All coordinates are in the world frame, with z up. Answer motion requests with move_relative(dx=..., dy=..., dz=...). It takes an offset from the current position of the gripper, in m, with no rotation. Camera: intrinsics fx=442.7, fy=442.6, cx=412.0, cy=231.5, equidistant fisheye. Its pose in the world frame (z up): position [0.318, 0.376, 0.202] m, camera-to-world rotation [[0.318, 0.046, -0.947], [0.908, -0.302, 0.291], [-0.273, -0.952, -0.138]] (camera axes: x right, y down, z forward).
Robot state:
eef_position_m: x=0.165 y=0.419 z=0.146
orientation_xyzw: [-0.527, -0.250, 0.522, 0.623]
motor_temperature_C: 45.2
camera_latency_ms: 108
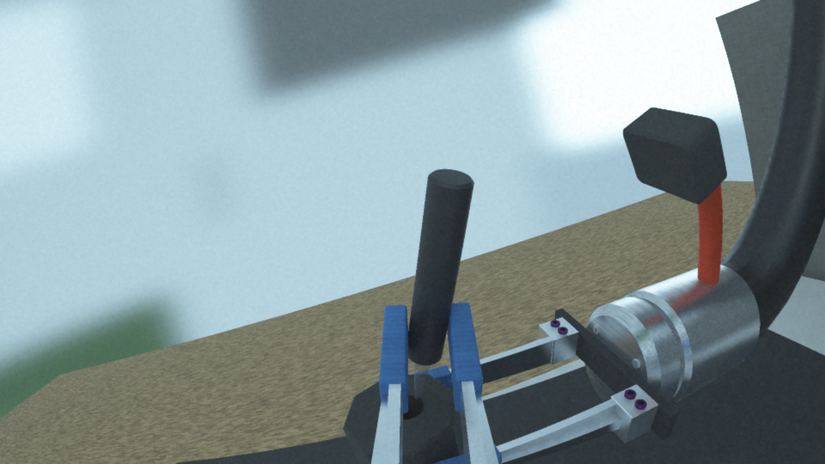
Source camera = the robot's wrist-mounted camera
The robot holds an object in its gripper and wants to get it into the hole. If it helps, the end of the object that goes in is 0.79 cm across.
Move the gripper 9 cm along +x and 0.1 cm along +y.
move_relative(dx=0.090, dy=0.001, dz=0.000)

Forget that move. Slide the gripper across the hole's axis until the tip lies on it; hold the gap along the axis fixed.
move_relative(dx=0.000, dy=-0.005, dz=0.000)
